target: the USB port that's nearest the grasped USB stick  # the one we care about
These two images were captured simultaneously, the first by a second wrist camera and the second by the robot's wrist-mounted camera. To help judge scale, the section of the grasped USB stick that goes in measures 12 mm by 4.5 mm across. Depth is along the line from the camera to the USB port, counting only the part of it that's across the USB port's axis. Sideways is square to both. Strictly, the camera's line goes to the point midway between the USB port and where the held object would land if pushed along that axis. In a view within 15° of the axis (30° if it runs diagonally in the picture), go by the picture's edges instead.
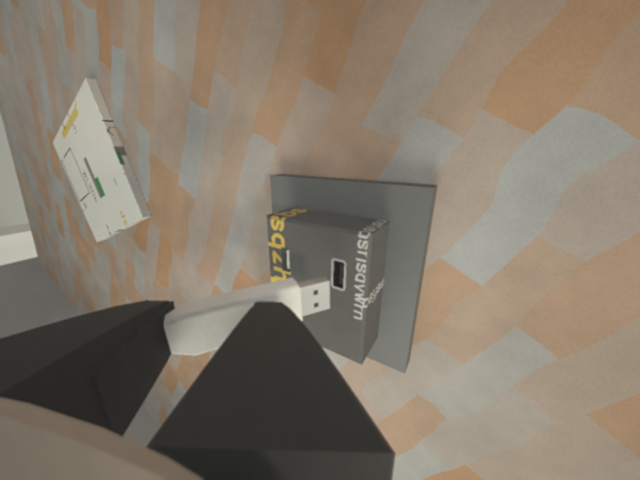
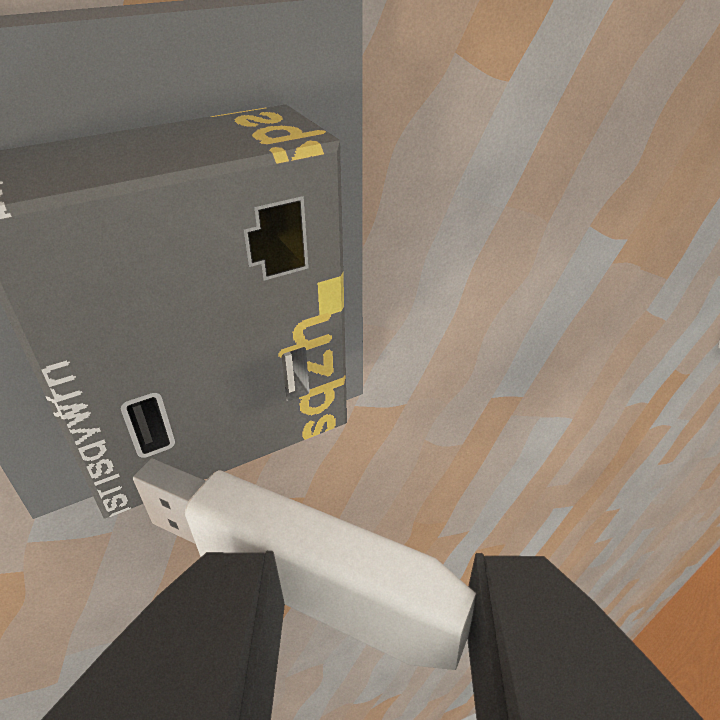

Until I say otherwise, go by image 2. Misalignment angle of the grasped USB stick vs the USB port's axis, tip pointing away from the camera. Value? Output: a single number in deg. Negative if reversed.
2
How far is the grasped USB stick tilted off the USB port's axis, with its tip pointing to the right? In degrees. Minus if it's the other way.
-34
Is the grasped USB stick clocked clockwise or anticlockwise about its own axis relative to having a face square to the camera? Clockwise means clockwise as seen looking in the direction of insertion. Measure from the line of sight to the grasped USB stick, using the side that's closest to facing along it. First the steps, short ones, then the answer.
Across its tip, its midline runs from (141, 501) to (161, 481)
Square to the camera, that would run from (144, 504) to (158, 478)
So it's rolled about 26° clockwise
Final answer: Clockwise
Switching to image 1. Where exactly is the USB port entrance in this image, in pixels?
(338, 274)
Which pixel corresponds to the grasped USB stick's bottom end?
(327, 292)
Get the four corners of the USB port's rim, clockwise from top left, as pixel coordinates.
(333, 259), (344, 262), (343, 289), (332, 285)
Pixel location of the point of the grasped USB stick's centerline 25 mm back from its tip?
(261, 309)
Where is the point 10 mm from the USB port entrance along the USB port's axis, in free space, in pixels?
(326, 284)
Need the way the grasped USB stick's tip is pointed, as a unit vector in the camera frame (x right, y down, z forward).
[0.91, -0.16, 0.37]
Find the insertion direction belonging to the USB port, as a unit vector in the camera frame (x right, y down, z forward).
[0.52, -0.28, 0.80]
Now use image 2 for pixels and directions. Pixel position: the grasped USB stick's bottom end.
(151, 491)
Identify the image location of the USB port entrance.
(149, 426)
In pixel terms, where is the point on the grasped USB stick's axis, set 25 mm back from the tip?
(281, 549)
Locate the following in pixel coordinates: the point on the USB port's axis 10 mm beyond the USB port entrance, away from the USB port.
(163, 463)
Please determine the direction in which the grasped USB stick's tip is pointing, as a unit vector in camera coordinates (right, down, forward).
[-0.89, -0.26, 0.37]
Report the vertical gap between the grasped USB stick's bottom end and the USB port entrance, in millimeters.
14.9
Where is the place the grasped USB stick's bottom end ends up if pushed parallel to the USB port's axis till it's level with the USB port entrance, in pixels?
(131, 432)
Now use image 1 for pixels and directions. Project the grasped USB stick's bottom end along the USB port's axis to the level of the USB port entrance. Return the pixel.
(344, 276)
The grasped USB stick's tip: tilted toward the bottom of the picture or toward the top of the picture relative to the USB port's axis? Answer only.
Down
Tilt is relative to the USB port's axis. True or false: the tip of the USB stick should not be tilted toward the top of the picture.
False
